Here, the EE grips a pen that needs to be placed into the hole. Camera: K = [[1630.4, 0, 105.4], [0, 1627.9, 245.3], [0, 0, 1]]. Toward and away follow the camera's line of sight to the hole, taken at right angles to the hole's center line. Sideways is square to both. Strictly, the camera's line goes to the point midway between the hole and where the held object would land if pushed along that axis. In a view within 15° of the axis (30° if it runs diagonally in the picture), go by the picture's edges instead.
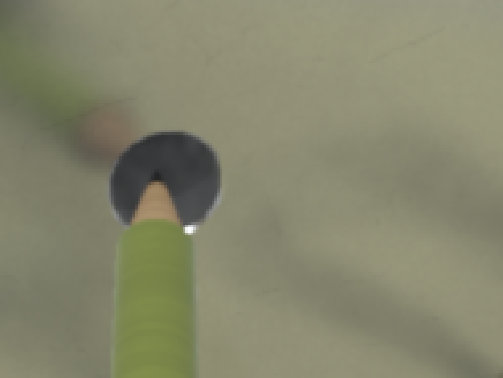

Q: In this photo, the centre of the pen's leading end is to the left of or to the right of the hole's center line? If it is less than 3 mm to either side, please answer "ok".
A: ok

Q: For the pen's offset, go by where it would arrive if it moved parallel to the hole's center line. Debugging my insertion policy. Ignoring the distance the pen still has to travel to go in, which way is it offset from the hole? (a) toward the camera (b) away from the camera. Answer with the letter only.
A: a

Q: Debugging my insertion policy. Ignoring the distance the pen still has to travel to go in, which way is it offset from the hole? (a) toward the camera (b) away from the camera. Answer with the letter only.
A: a

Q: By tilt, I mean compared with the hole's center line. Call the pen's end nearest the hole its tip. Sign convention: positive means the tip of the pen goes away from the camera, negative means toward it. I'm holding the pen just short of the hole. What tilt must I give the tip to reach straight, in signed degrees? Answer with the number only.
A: 2

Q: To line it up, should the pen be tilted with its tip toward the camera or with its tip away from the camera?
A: Tilt it 2° with its tip away from the camera.

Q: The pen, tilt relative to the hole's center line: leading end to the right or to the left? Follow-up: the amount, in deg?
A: Right, 14 degrees

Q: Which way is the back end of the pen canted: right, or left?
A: It's canted left.

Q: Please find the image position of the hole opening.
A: (166, 185)

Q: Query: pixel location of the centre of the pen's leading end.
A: (156, 173)

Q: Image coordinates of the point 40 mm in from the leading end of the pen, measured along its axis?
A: (154, 356)

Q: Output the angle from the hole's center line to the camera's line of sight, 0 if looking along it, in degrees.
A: 29 degrees

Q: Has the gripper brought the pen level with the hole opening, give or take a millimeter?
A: Yes

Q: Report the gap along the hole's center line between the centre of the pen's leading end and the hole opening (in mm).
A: 0.3 mm

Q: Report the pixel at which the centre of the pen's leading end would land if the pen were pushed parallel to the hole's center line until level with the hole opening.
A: (156, 173)
